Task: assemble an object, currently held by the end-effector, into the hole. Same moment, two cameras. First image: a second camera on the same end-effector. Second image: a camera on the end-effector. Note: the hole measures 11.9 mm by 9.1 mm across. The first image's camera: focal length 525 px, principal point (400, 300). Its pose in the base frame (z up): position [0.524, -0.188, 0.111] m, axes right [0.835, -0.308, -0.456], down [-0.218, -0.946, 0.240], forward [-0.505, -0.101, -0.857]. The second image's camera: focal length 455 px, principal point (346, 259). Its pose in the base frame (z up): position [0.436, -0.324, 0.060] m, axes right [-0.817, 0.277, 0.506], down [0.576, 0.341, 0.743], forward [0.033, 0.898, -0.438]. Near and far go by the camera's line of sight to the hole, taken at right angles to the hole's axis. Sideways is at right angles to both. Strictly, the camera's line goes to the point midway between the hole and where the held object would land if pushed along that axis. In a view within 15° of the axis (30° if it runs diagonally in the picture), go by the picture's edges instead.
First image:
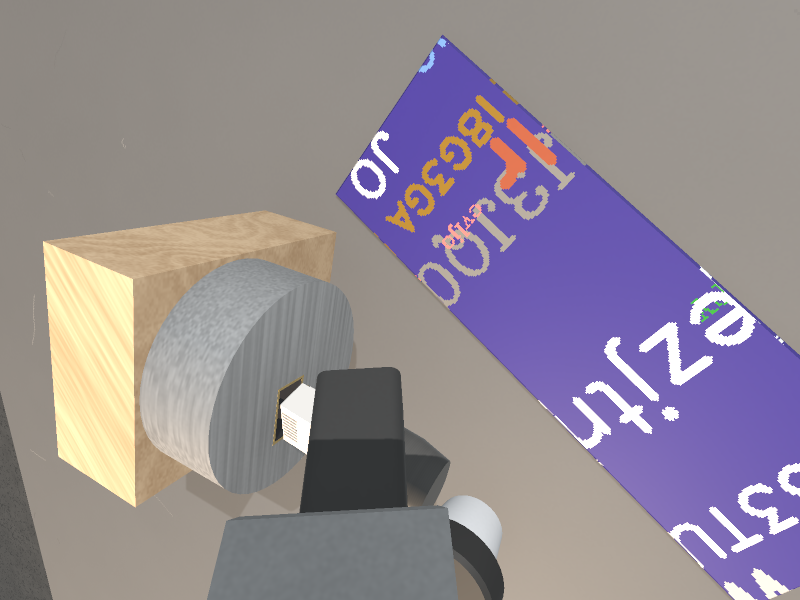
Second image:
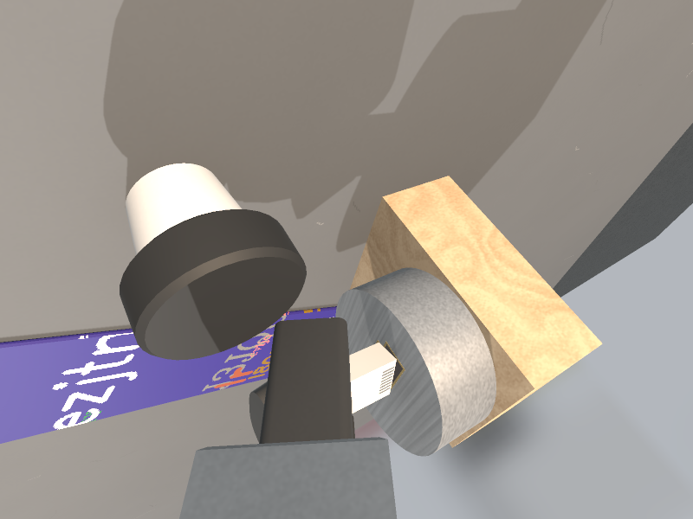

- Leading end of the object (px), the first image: (292, 411)
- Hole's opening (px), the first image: (288, 409)
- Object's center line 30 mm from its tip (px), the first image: (419, 489)
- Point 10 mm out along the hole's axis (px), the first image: (328, 429)
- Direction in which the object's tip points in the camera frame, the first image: [-0.85, -0.41, 0.34]
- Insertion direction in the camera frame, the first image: [-0.87, -0.30, 0.38]
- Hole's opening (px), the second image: (388, 366)
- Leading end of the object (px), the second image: (385, 368)
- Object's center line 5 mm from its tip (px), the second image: (368, 375)
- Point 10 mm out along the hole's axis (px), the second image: (353, 384)
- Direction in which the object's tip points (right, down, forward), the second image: [0.81, -0.25, 0.53]
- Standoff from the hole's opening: 1 mm
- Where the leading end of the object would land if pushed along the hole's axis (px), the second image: (388, 366)
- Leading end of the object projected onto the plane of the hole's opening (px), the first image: (288, 409)
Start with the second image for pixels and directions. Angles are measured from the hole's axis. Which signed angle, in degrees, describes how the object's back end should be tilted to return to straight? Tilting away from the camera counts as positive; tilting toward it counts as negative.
+7°
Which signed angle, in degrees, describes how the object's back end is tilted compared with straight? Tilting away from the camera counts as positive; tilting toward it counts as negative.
-7°
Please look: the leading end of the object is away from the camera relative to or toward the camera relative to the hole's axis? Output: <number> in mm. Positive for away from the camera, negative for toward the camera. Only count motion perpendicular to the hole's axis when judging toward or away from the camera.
0
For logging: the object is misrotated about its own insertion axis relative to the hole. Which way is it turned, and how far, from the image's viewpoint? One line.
counterclockwise 21 degrees
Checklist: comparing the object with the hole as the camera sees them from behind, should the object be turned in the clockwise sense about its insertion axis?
Yes
